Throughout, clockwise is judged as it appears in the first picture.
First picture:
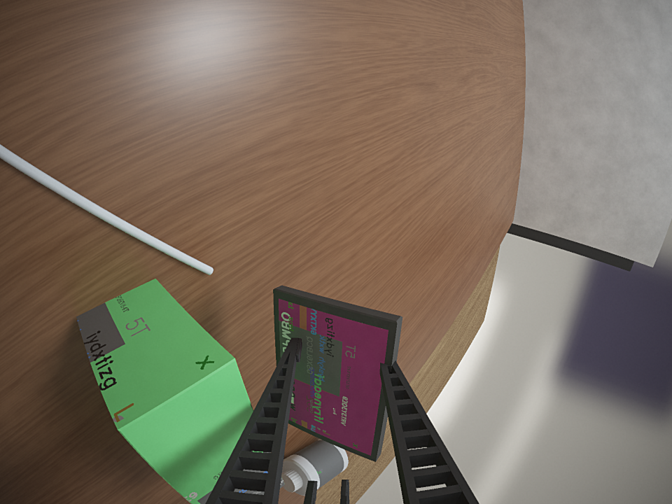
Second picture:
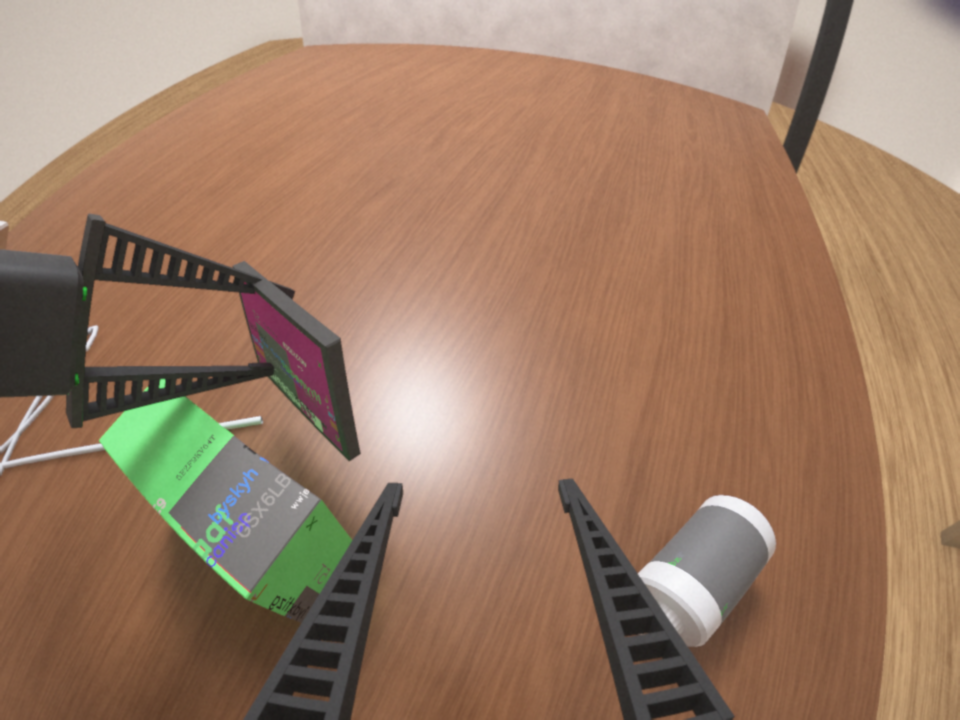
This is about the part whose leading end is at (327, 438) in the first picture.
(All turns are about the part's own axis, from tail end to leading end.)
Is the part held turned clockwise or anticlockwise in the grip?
Clockwise

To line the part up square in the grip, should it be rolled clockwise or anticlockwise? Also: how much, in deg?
31 degrees anticlockwise
